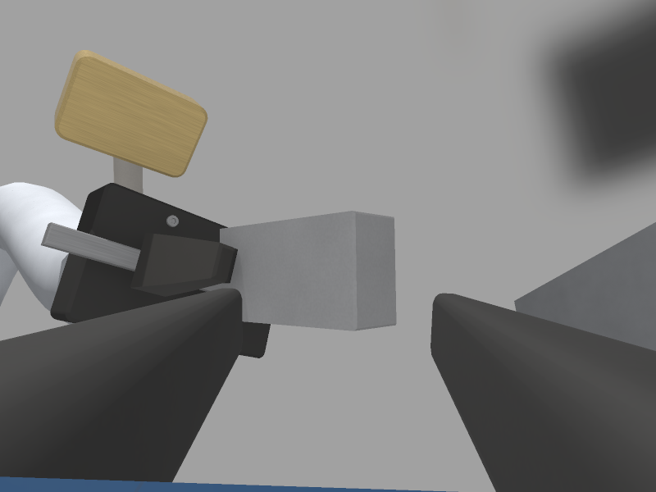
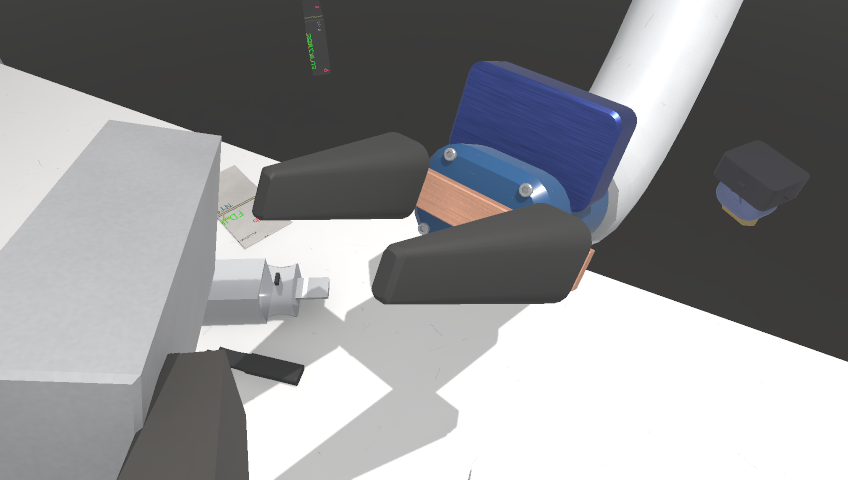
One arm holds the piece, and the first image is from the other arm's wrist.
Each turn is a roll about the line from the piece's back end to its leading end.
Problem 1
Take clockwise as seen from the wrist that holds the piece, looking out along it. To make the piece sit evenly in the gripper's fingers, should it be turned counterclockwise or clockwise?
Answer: counterclockwise
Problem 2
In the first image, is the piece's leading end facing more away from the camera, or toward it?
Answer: toward
